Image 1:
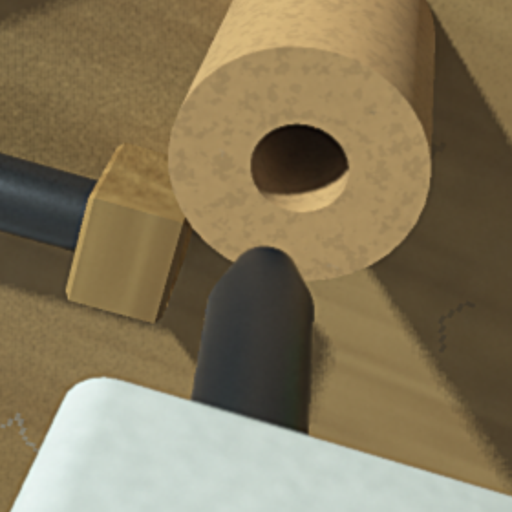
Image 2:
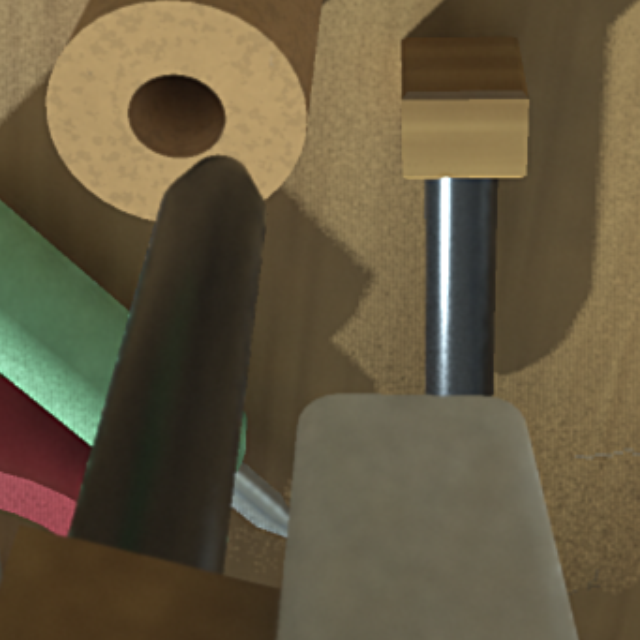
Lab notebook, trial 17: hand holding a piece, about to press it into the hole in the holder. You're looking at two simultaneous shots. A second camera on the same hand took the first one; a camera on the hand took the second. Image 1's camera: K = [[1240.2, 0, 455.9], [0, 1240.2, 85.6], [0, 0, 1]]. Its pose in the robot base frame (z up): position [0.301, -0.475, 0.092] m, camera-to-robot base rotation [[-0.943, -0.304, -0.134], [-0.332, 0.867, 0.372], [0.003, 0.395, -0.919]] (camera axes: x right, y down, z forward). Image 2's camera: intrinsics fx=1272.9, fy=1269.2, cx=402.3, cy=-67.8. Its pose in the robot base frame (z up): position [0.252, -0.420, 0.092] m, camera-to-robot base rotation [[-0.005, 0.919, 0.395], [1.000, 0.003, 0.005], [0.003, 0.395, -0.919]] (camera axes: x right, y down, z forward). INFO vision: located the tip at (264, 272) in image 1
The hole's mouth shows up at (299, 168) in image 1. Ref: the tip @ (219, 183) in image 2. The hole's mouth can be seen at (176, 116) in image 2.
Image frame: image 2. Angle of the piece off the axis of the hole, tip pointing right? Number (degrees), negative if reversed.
0

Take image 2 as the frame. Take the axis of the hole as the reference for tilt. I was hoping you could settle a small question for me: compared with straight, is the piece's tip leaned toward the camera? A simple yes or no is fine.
No

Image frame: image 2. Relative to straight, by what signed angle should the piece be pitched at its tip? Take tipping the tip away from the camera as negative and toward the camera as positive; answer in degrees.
+5°

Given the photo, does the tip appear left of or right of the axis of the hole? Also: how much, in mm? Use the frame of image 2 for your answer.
3.8 mm right

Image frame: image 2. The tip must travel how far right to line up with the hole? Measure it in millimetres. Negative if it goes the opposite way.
-3.8

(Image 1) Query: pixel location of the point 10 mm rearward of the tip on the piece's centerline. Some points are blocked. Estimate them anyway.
(253, 376)

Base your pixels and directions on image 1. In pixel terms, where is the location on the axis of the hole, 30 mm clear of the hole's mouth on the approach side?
(225, 469)

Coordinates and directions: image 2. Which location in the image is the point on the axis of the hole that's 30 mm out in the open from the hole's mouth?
(74, 455)

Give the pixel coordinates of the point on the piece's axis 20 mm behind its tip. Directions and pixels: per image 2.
(178, 390)

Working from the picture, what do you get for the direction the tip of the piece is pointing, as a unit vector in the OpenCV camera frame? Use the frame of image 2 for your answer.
[-0.04, -0.31, 0.95]

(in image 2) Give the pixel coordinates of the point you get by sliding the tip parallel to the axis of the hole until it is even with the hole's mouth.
(233, 120)

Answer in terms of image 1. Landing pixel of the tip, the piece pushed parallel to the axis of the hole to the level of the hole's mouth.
(279, 214)

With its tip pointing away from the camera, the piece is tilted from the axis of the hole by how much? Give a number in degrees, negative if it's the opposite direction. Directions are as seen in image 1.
-2

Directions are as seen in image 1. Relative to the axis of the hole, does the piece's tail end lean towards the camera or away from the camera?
away
